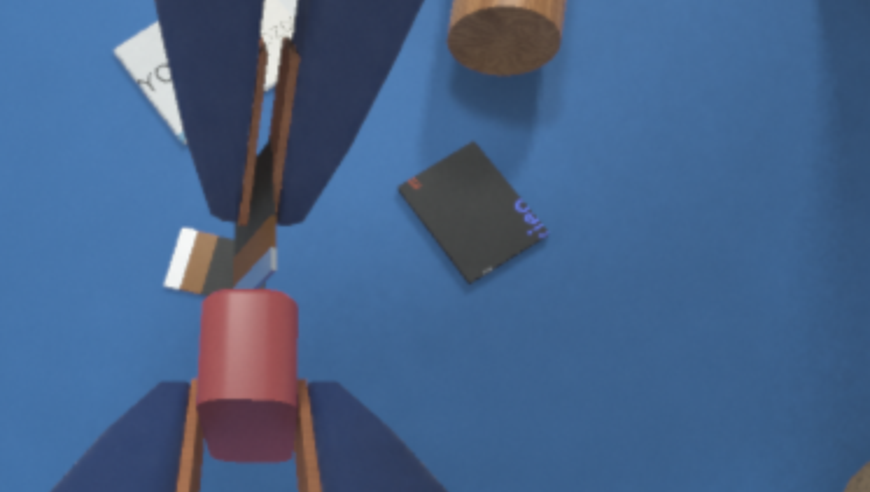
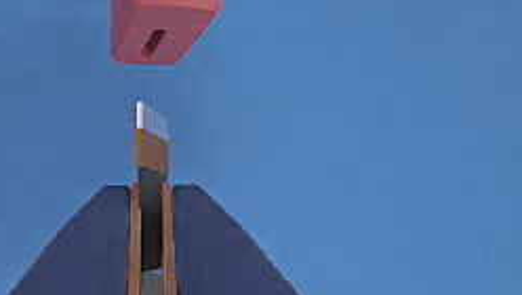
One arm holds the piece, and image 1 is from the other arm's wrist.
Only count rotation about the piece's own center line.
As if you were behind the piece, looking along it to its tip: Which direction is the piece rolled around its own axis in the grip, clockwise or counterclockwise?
counterclockwise
